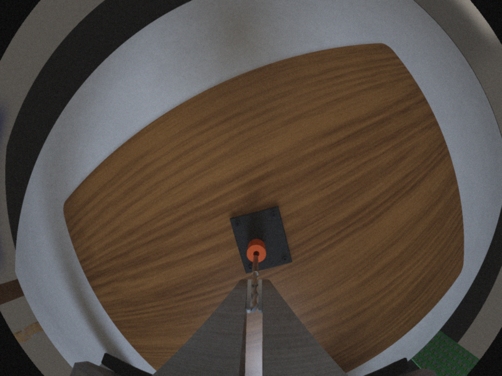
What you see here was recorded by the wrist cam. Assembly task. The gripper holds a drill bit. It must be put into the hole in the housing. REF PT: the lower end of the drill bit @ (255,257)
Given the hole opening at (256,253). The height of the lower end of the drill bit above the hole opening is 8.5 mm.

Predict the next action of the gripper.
It's lined up and straight, so push it straight in.
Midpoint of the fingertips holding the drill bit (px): (255,281)
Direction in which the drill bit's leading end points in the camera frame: [0.01, 0.04, 1.00]
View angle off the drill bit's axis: 21°
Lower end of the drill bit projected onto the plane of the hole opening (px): (255,253)
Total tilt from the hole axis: 0°
